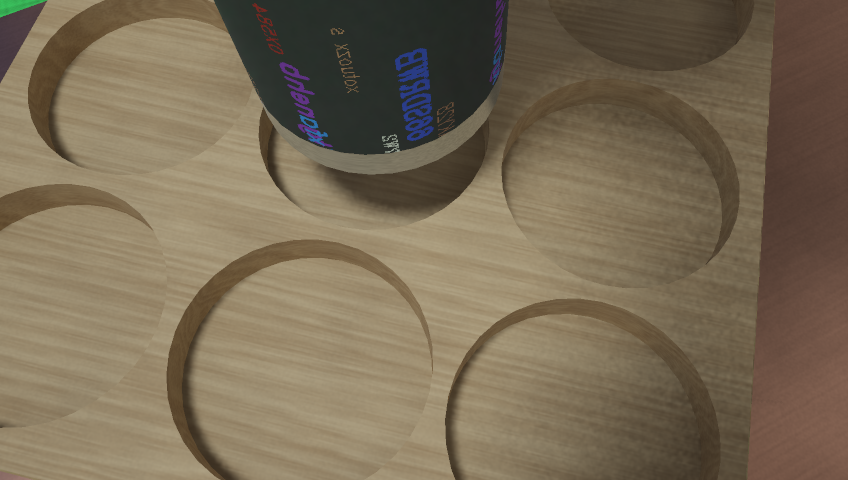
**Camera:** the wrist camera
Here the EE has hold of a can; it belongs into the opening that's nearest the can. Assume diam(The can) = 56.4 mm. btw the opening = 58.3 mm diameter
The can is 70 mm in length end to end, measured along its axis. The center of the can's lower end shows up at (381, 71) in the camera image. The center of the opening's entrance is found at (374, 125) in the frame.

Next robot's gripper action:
Swing the can's rear end 4° to the right, pivoting on its lower end. Shift the can 0.29 cm to the left and 0.28 cm toward the viewer. Then slide it straight in.
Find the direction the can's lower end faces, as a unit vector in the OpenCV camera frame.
[0.06, 0.39, 0.92]
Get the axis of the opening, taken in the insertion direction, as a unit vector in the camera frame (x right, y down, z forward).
[-0.01, 0.40, 0.92]
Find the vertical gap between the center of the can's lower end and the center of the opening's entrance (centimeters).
1.82 cm
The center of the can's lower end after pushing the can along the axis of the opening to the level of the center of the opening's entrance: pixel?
(385, 114)
